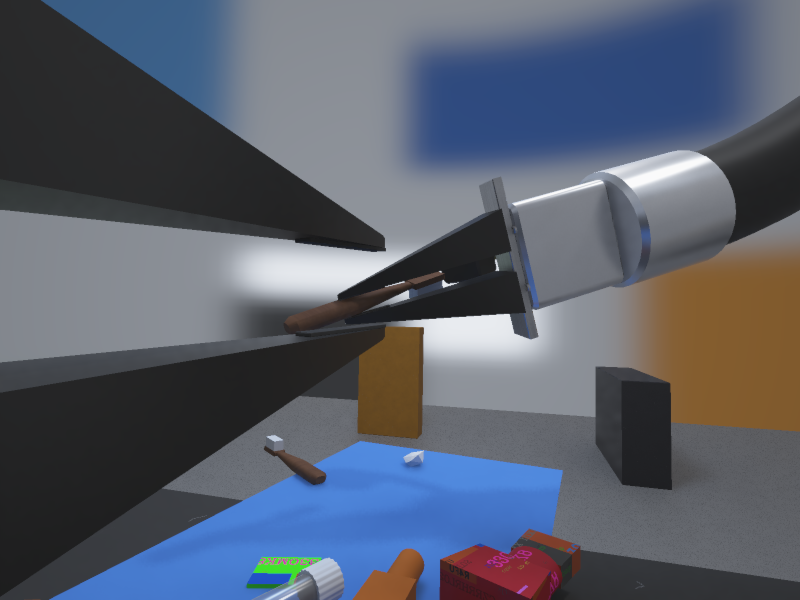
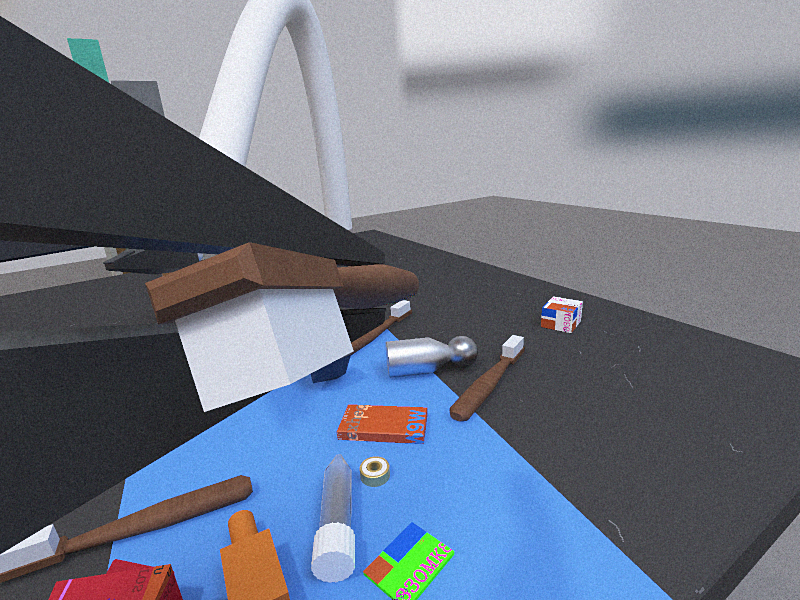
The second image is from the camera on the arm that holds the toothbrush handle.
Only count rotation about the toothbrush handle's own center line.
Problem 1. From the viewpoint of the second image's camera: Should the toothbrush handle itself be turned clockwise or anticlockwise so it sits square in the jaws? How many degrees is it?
clockwise, 19 degrees

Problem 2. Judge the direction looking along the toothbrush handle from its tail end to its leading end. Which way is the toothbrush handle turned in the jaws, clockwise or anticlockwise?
anticlockwise
